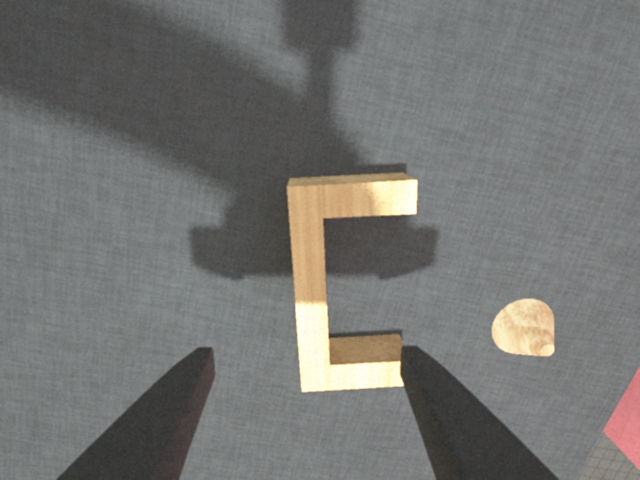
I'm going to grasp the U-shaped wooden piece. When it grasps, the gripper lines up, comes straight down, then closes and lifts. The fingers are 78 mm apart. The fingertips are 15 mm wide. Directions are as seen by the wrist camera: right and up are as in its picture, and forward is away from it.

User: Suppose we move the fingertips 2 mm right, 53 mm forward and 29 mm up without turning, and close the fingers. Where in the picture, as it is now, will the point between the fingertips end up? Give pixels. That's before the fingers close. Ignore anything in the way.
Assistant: (315, 278)

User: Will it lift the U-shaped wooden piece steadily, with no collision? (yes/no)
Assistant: yes

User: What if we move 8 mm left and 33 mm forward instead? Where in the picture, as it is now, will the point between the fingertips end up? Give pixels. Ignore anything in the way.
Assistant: (295, 339)
